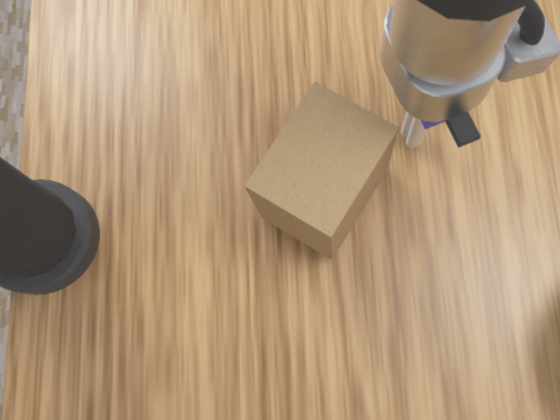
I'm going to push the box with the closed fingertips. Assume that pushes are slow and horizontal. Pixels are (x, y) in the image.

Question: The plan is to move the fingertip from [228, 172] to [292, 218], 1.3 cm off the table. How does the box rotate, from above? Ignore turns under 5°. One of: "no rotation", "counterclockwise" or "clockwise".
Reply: counterclockwise
